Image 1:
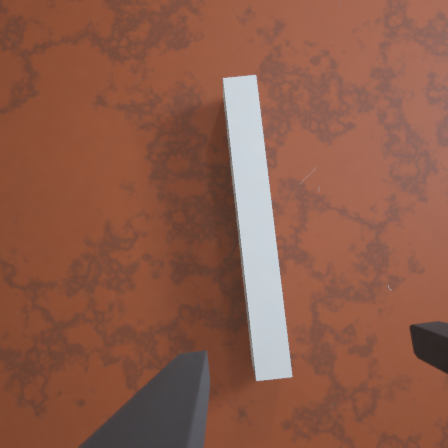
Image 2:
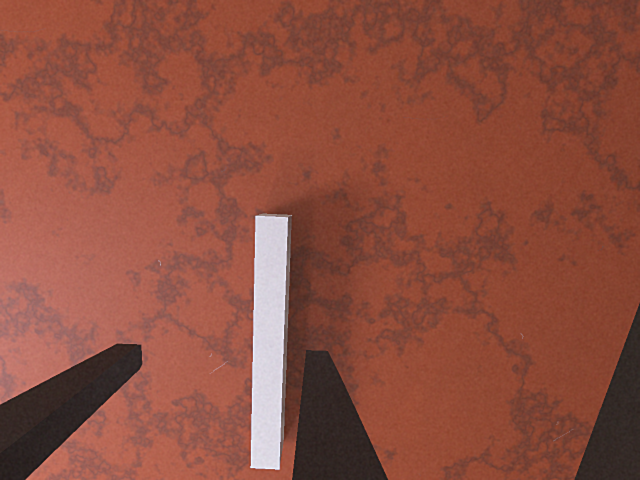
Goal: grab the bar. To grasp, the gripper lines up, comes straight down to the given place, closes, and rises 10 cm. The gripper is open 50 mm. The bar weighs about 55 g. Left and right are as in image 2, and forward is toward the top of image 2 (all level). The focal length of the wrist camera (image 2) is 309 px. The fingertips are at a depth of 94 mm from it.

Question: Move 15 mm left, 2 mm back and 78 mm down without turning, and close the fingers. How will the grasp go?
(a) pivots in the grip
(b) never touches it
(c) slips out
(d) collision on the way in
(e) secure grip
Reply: b

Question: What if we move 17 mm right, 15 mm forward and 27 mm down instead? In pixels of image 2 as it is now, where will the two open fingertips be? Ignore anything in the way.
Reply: [223, 281] and [353, 285]

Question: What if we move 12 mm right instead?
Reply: [179, 354] and [344, 360]

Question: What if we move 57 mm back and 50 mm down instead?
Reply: [210, 410] and [312, 414]
